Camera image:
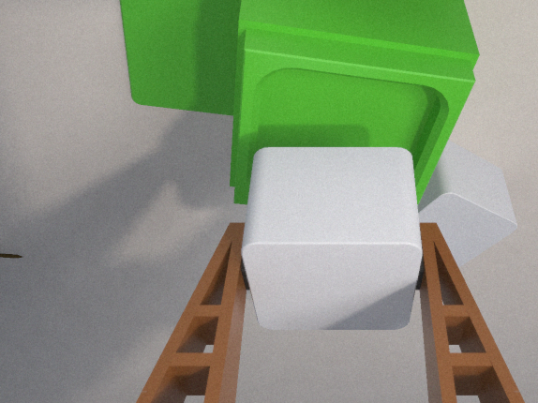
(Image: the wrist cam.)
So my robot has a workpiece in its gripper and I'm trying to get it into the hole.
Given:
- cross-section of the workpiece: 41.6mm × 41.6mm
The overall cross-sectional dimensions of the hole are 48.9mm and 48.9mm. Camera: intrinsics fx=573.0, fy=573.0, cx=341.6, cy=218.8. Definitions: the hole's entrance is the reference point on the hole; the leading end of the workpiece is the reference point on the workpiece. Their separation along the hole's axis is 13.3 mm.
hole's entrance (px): (341, 149)
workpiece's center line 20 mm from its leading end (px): (333, 256)
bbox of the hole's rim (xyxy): [251, 70, 449, 209]
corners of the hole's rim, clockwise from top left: (264, 70), (449, 94), (400, 209), (251, 195)
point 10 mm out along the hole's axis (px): (342, 175)
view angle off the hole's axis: 45 degrees
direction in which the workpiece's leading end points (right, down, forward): [0.00, -0.78, 0.62]
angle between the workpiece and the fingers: 0 degrees
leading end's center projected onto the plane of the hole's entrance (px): (332, 164)

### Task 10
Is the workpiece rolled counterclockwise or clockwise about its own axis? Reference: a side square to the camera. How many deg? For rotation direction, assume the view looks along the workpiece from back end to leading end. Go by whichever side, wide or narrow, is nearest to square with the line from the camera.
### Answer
1 degree counterclockwise

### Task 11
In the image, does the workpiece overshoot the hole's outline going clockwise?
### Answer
No.

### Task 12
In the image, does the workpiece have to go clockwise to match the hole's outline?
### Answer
Yes.

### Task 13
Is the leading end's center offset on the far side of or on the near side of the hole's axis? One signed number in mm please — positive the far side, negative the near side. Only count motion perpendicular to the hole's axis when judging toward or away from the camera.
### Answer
6.3

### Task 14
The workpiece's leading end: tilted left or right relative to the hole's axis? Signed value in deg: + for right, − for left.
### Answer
2

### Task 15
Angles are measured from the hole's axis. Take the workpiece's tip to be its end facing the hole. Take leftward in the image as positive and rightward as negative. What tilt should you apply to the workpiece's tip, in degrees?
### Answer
2°
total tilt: 2 degrees
